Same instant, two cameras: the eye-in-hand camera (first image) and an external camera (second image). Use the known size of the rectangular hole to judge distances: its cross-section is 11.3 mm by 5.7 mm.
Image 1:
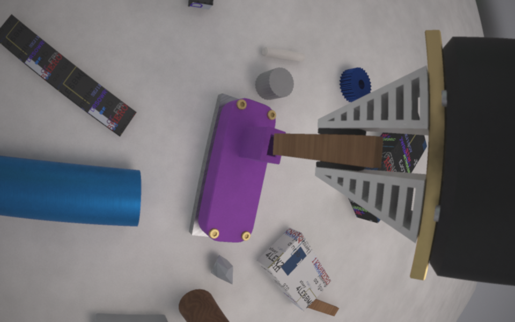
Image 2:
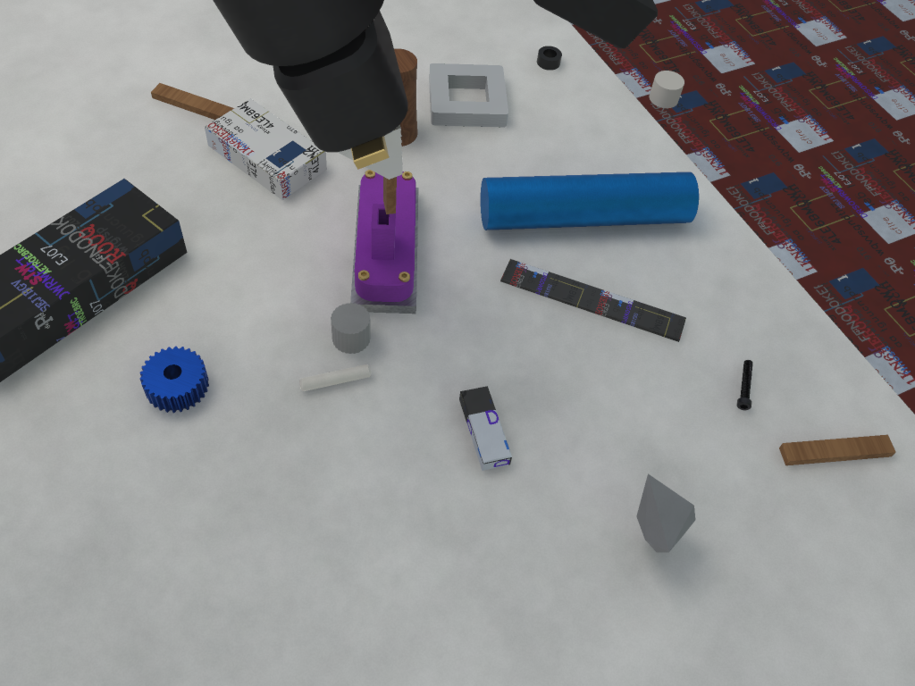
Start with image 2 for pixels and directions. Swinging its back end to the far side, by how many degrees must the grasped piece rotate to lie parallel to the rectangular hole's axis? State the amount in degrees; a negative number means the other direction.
-1

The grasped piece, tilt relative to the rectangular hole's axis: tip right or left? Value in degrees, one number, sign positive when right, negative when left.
0

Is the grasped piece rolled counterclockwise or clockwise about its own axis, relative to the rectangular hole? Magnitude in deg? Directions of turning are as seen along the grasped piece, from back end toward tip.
Counterclockwise, 11°

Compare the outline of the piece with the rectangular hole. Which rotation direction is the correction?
Clockwise

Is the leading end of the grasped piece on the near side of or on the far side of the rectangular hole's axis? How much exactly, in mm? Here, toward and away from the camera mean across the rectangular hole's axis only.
Near side, 0.4 mm
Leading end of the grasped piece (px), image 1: (277, 144)
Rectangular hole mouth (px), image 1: (273, 145)
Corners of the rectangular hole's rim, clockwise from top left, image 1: (271, 134), (279, 136), (275, 156), (267, 154)
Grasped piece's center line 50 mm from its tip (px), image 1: (354, 150)
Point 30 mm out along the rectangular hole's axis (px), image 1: (310, 147)
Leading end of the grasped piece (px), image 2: (389, 207)
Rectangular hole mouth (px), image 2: (383, 216)
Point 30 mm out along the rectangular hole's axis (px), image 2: (384, 176)
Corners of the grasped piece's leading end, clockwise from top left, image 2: (383, 200), (392, 199), (395, 213), (386, 214)
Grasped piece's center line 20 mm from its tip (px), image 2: (389, 179)
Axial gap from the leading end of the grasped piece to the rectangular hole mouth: 7.7 mm
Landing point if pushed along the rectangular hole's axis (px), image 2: (389, 217)
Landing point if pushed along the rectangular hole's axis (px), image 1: (269, 143)
